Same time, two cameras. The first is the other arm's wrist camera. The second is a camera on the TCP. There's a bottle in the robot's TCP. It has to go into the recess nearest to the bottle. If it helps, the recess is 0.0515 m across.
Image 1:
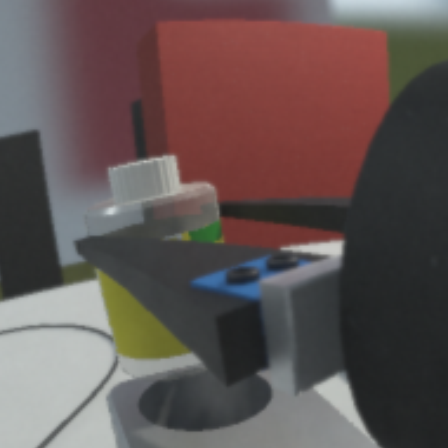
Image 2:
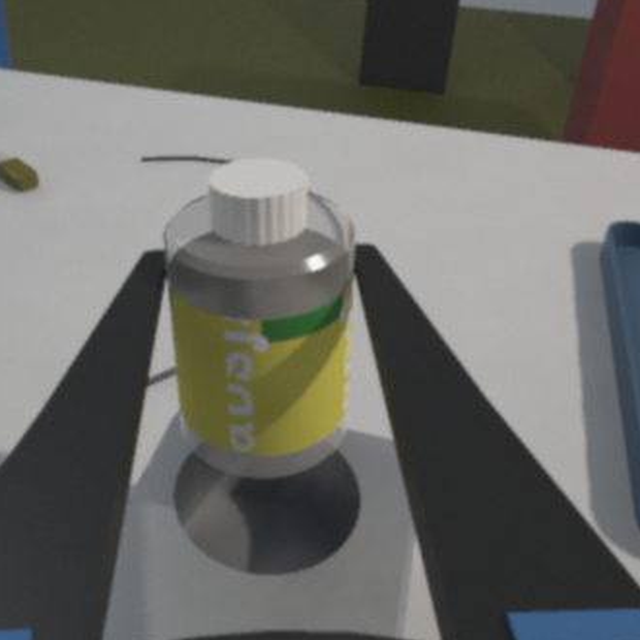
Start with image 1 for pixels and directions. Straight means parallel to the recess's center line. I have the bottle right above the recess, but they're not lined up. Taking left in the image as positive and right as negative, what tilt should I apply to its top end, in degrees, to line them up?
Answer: -4°
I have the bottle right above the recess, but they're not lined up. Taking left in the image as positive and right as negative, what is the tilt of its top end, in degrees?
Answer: 4°
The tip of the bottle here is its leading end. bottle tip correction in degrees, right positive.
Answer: -4
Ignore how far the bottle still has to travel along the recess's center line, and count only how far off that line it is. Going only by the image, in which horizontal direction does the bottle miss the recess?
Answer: Leftward
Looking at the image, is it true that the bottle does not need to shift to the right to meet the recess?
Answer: No
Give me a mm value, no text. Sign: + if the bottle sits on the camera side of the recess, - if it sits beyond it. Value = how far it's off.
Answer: -11.4
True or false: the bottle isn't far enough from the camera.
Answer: False
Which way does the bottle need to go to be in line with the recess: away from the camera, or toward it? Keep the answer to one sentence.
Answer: It needs to go toward the camera.
